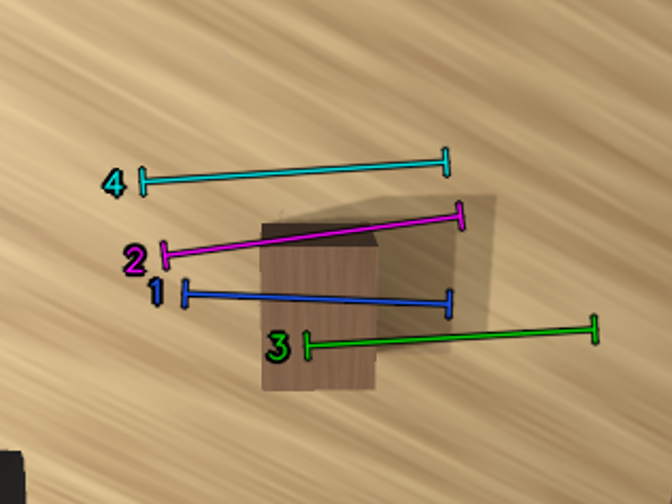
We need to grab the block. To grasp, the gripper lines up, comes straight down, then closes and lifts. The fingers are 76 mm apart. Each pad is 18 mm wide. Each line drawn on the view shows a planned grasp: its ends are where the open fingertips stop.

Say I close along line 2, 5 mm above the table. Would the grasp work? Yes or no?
Yes
